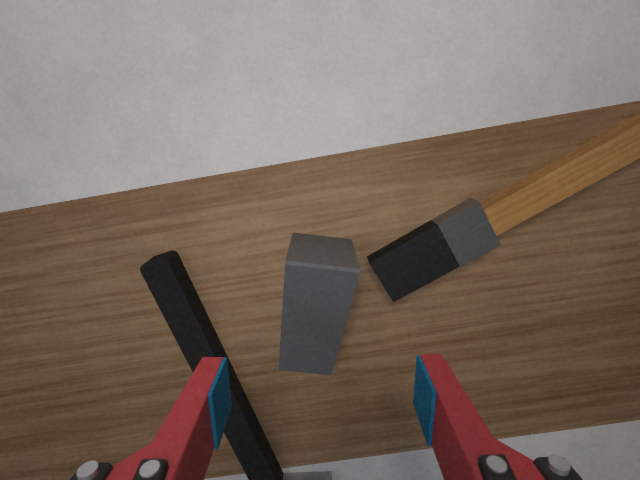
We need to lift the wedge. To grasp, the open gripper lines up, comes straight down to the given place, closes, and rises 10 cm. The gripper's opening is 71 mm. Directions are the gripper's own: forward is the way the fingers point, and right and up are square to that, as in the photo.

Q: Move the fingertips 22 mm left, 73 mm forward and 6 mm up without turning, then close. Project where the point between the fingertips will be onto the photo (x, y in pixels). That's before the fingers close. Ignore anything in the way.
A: (283, 288)

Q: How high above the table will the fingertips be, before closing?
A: 23 mm

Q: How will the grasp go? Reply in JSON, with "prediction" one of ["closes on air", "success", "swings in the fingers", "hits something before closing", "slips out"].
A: {"prediction": "hits something before closing"}

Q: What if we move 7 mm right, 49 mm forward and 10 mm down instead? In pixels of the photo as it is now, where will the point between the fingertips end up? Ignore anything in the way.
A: (335, 334)

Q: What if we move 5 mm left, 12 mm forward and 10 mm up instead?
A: (309, 339)
